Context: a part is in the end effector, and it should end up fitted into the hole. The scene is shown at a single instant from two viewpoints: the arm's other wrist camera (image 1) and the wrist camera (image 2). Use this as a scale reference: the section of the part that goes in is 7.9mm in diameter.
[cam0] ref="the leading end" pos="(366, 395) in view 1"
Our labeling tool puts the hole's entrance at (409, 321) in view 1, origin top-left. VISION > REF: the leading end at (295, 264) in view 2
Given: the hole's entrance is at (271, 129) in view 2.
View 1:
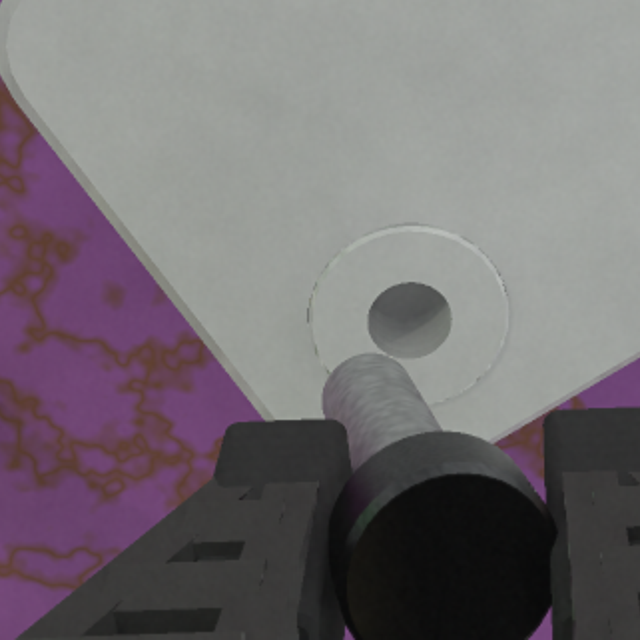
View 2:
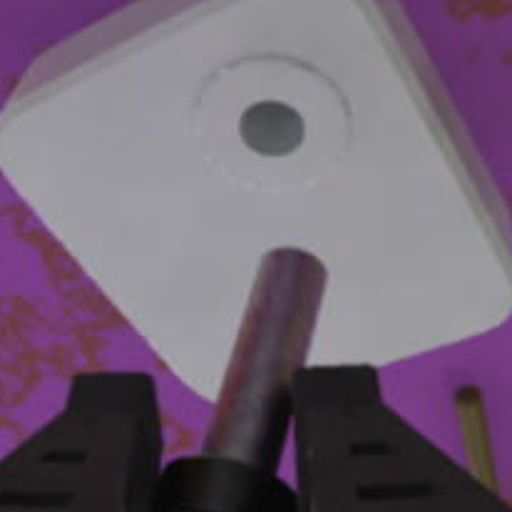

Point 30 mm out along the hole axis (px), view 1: (430, 487)
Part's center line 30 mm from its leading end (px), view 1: (439, 546)
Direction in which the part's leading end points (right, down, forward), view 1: [-0.25, -0.13, 0.96]
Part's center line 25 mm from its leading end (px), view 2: (239, 459)
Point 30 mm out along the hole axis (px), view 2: (243, 287)
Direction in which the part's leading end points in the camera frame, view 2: [0.24, -0.72, 0.65]
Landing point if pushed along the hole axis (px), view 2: (307, 156)
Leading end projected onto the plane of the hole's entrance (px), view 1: (361, 288)
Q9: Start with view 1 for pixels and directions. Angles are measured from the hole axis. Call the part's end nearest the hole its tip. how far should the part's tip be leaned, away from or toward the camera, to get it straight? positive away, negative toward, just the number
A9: -10°
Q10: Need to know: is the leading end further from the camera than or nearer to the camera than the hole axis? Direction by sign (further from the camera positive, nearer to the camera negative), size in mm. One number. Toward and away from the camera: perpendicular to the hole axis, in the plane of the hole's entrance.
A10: -4.2
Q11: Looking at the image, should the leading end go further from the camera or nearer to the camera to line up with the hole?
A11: Further
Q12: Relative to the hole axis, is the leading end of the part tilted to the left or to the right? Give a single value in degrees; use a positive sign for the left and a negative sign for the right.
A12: 8
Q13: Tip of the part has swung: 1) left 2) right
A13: 1
